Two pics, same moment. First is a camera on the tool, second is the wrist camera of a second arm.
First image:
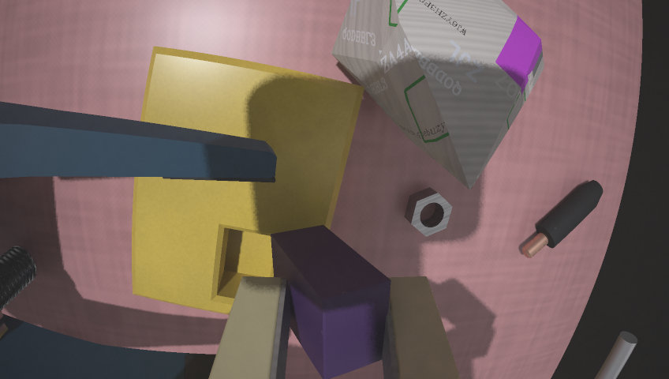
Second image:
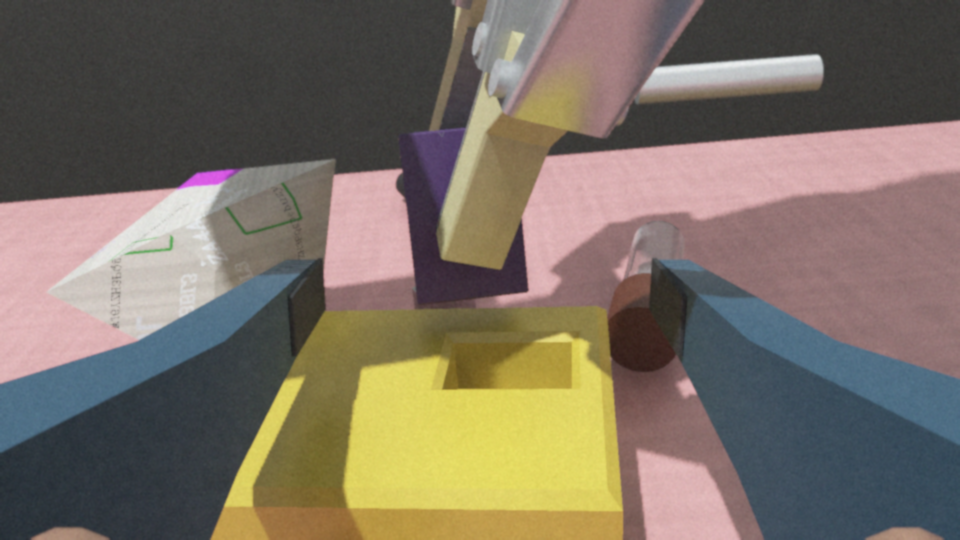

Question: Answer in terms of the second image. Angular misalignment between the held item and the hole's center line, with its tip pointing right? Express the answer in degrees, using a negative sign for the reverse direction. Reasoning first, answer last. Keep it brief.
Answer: Tip at [470, 293]
20 mm back along its center line: [458, 180]
If it were straight, that would be at [460, 187]
The difference has a component of 1.9 px left
At about 5.88 px/mm, that's 1.9 / 5.88 = 0.3 mm
Its rear end leans asin(0.3 / 20) = 1° that way, so its tip points right
Answer: 1

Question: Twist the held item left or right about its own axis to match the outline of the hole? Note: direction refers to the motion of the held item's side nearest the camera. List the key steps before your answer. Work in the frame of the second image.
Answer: Across its tip, its midline runs from [416, 299] to [523, 287]
Matched to the hole, that would run from [418, 297] to [523, 289]
So it's rolled about 13° right
Answer: left

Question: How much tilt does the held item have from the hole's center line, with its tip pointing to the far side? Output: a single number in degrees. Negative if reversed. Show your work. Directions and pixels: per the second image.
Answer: If it were straight, the held item would be seen about 62° from end-on
It's seen about 80° from end-on
Its rear end leans 80 - 62 = 18° to the far side, so its tip points to the near side
Answer: -18

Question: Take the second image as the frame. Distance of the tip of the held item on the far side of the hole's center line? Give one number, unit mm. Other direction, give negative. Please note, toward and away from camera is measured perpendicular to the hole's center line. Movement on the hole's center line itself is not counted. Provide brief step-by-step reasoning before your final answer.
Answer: The second image: tip at [470, 293], hole at [508, 358]
The first image: tip at [298, 264], hole at [246, 270]
Let g be the gap along the axis, d the offset away from the second image's camera, and s the offset to the right in the second image
s ≈ -5.6 mm
In the second image it looks 12.0 mm out along the axis: 0.84 g + 0.54 d + 0.01 s = 12.0
In the first image it looks 12.0 mm across the axis (right is positive): 0.99 d + 0.16 s = 12.0
Solving: g = 6.0 mm, d = 13.0 mm
Answer: 13.0
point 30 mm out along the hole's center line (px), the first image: [234, 346]
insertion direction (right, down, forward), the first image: [-0.14, -0.27, 0.95]
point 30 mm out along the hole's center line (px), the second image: [496, 189]
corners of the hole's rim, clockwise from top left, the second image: [452, 336], [571, 334], [571, 384], [440, 384]
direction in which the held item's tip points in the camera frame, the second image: [0.10, 0.98, 0.14]
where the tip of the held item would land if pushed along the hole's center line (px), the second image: [473, 322]
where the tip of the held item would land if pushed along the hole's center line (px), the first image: [297, 253]
